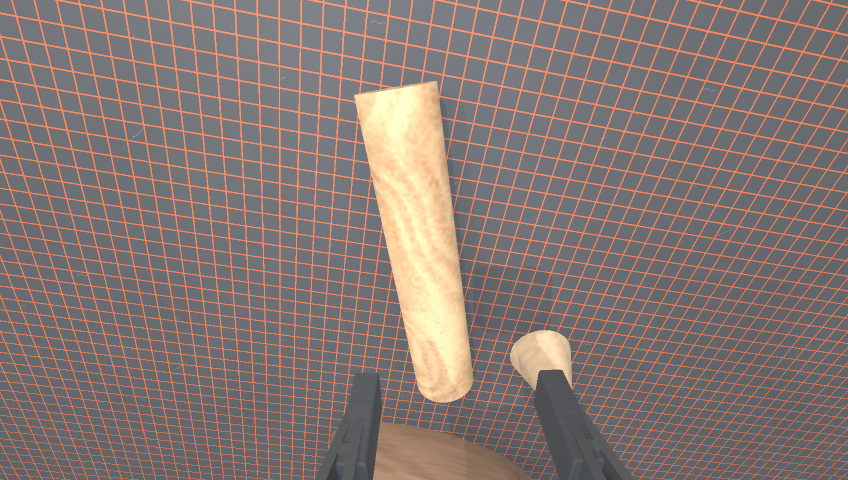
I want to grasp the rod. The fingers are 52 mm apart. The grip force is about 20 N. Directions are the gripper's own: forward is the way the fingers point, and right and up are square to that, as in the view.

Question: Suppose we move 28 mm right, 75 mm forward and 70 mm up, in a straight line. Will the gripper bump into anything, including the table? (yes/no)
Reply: no
